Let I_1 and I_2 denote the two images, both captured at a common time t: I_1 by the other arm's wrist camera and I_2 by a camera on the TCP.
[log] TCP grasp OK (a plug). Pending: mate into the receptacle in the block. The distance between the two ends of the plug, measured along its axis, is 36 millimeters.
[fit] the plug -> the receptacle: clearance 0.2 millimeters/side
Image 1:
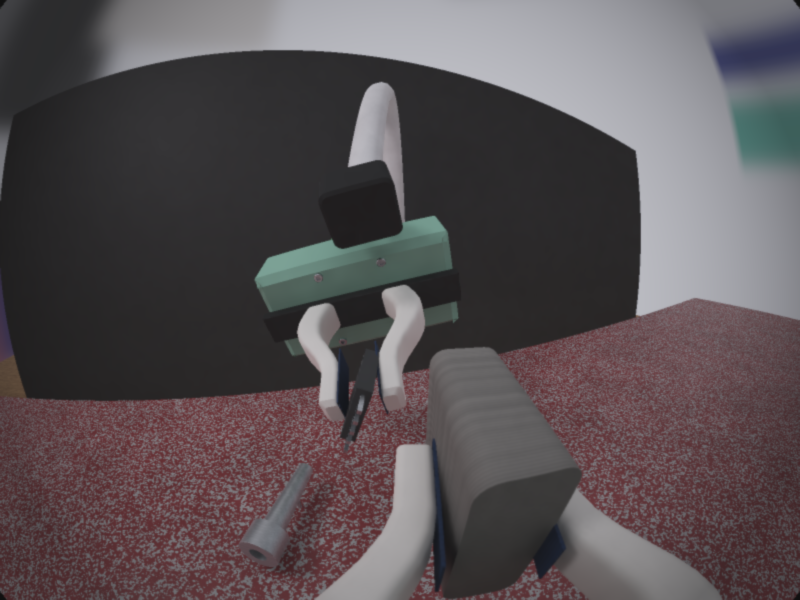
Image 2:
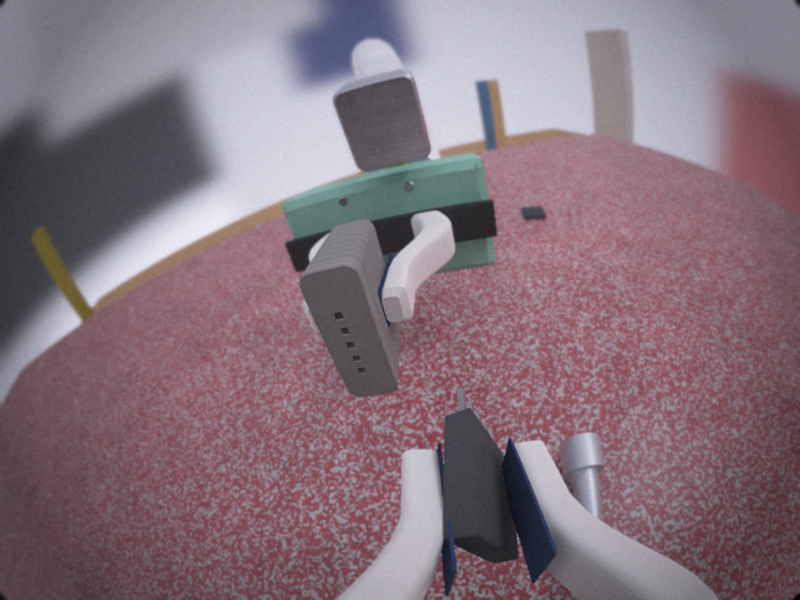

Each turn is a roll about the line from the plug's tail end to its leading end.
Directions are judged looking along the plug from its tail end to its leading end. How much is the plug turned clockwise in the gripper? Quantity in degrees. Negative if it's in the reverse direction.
-31
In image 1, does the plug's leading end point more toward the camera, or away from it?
toward
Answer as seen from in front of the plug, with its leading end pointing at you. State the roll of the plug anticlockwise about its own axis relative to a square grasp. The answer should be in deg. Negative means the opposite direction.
-31
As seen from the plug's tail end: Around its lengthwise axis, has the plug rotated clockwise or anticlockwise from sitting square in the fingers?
anticlockwise
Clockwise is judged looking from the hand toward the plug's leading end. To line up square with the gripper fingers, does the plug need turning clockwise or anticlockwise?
clockwise
